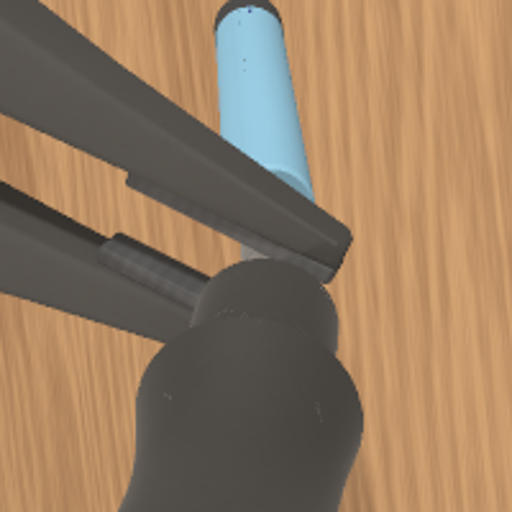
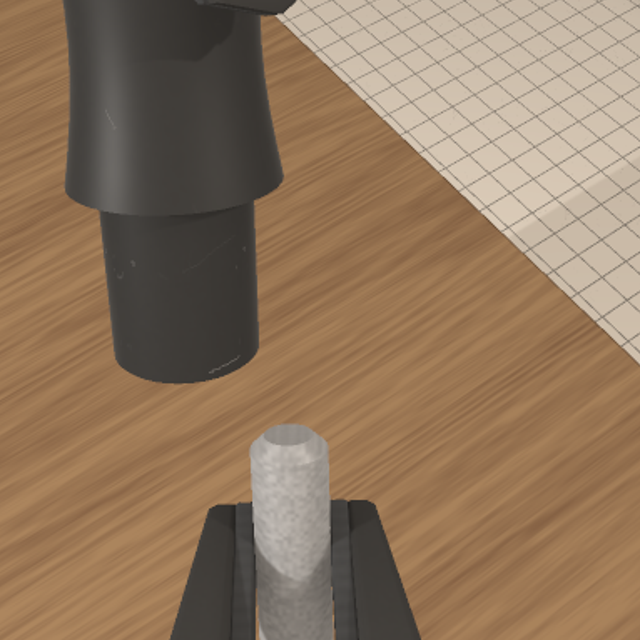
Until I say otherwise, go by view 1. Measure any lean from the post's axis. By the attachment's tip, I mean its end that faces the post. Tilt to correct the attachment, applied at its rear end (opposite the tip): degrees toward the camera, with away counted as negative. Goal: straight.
-3°
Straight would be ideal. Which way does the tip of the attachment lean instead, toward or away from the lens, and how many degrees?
Away from the lens, 3°
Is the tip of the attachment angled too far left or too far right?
Too far right
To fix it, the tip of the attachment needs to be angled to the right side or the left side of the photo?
It needs to be angled to the left side.
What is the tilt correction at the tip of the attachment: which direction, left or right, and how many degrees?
Left, 8°
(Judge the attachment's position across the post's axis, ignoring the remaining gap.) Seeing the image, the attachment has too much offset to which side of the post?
The left
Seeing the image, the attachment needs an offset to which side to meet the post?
The right
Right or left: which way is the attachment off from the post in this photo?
It's off to the left.
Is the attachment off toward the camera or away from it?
toward
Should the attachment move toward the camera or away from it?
away
